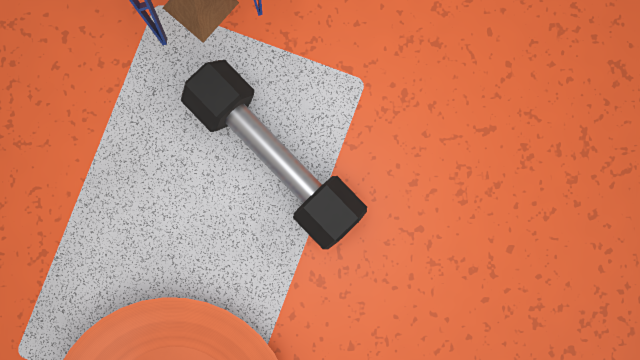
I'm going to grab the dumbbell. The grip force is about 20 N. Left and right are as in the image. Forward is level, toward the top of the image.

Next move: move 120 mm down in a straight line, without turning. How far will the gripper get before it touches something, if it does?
About 88 mm
